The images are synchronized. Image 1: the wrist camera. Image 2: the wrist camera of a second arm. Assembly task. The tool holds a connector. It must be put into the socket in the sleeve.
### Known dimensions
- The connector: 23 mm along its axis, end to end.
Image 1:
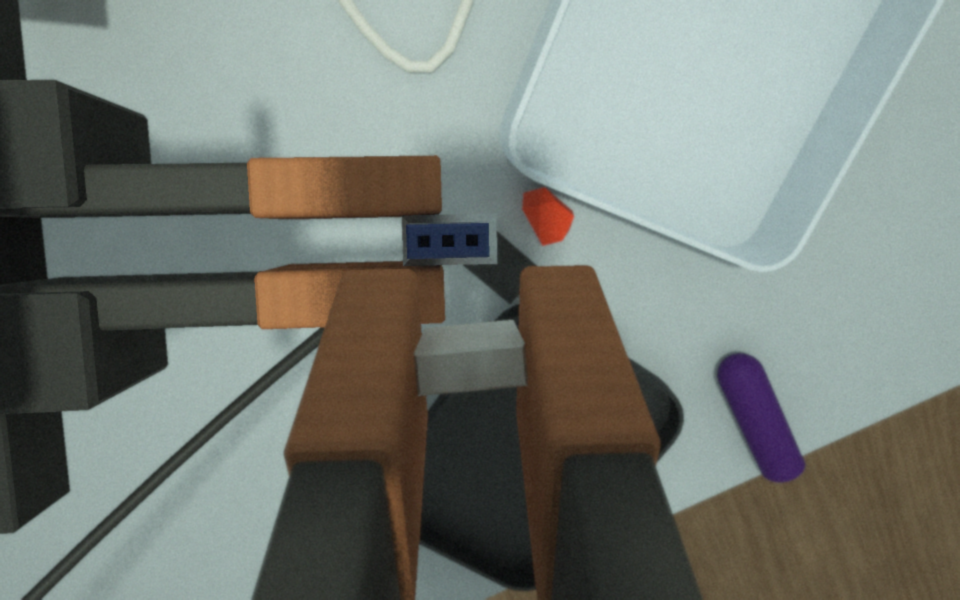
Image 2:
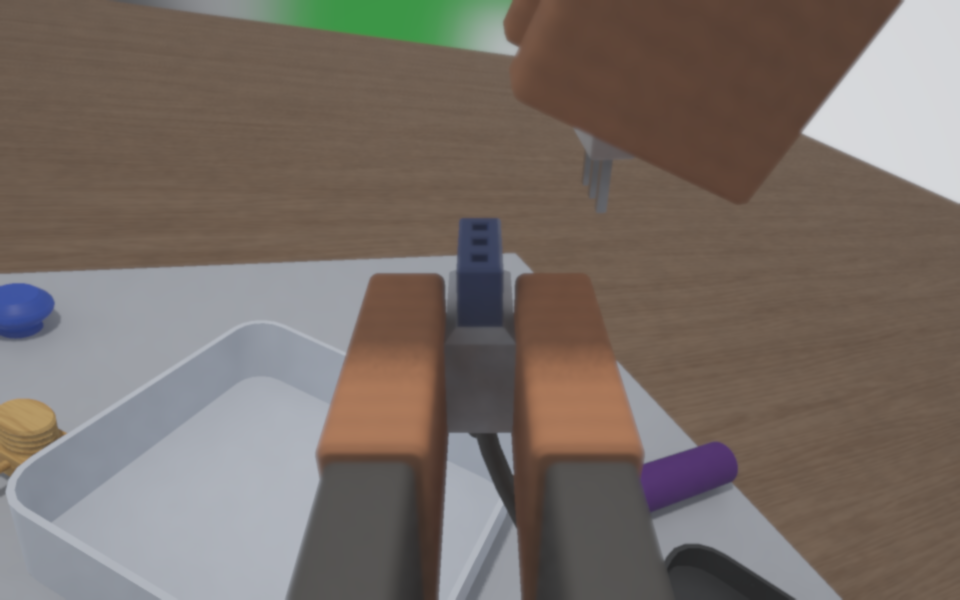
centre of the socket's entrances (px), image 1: (447, 241)
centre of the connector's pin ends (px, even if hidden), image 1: (470, 332)
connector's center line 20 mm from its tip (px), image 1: (470, 363)
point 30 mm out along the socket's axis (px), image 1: (437, 248)
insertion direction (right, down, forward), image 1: [-0.02, -0.12, 0.99]
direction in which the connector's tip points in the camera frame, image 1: [-0.02, -0.12, 0.99]
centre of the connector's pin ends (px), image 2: (593, 196)
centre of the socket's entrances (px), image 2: (479, 240)
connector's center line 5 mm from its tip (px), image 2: (597, 153)
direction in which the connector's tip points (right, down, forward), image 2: [0.00, 0.82, 0.57]
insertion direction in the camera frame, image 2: [0.00, 0.82, 0.57]
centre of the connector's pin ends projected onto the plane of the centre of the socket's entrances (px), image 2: (589, 228)
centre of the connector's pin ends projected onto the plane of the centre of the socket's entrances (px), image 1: (470, 327)
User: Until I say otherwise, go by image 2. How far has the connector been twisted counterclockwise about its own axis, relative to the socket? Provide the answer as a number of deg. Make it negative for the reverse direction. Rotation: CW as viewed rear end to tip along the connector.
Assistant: 4
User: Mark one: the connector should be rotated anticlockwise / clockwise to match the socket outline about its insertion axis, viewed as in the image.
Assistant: clockwise
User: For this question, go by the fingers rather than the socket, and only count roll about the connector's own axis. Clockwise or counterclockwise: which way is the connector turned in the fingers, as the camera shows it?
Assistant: counterclockwise
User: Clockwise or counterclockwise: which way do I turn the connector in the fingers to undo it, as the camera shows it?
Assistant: clockwise
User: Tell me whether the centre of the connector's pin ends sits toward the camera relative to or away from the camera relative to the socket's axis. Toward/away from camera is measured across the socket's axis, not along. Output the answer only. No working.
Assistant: away
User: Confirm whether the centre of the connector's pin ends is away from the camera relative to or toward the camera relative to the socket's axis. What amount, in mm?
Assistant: away, 4 mm
